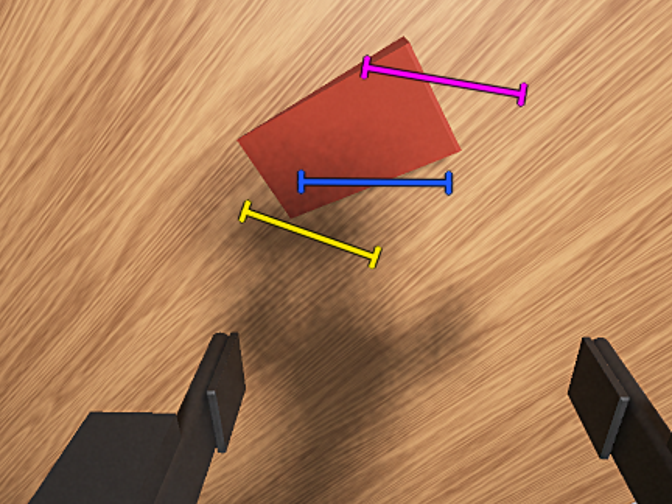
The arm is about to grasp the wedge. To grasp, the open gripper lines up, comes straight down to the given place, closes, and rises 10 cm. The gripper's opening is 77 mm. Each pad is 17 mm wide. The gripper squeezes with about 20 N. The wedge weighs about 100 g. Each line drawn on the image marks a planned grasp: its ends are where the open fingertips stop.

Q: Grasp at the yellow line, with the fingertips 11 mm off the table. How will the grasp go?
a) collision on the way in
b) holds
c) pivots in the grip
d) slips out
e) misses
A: e
